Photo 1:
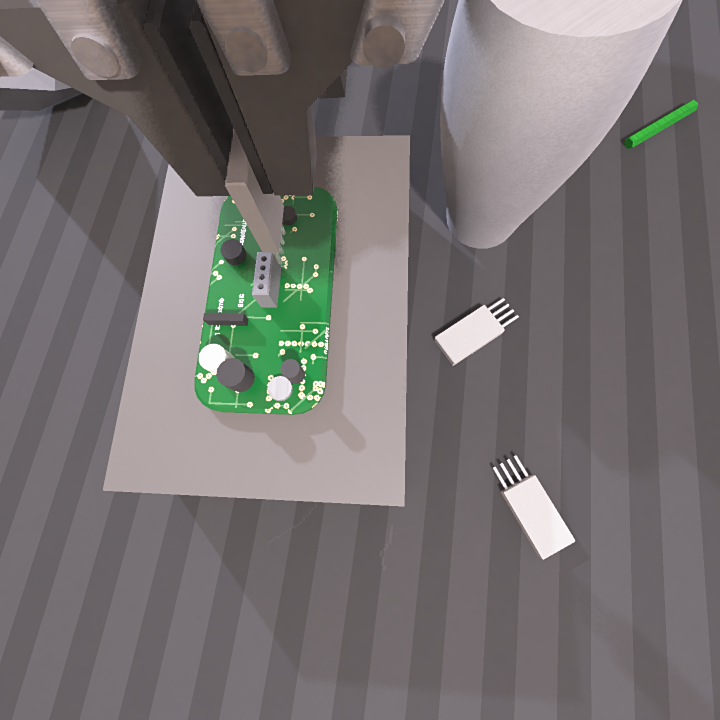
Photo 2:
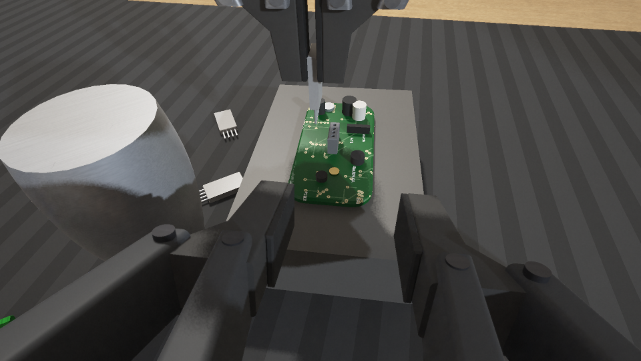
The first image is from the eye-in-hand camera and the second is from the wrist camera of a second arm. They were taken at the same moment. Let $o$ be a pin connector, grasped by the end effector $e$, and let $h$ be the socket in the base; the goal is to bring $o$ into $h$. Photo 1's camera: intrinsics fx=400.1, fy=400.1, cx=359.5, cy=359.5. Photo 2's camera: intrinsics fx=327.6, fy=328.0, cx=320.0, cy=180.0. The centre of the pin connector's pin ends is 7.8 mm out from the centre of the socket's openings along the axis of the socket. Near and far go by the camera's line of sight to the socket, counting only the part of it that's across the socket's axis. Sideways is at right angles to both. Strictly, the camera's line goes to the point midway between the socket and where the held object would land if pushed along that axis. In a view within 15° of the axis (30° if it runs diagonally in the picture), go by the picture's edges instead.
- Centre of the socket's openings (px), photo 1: (262, 272)
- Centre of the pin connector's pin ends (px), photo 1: (282, 247)
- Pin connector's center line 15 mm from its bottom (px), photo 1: (263, 206)
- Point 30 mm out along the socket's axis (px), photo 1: (212, 192)
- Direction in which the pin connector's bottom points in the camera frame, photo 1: [0.06, 0.26, 0.96]
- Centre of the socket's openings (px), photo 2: (333, 130)
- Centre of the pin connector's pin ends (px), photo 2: (316, 117)
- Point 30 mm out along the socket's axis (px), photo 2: (334, 64)
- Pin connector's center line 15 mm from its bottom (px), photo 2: (315, 84)
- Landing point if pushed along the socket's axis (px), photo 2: (317, 132)
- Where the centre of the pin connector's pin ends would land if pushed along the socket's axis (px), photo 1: (290, 264)
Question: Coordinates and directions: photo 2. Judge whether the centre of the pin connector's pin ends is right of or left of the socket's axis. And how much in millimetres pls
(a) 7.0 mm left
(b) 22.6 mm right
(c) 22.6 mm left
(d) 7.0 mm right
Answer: a
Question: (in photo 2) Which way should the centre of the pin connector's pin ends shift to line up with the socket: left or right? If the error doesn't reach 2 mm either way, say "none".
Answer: Right
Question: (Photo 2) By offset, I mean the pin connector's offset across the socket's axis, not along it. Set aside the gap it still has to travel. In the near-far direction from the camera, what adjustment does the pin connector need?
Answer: Move it farther from the camera.
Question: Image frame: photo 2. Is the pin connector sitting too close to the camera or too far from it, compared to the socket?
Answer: Too close
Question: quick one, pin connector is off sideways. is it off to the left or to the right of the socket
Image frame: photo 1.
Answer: to the right
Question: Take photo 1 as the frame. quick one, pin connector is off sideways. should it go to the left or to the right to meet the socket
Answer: to the left
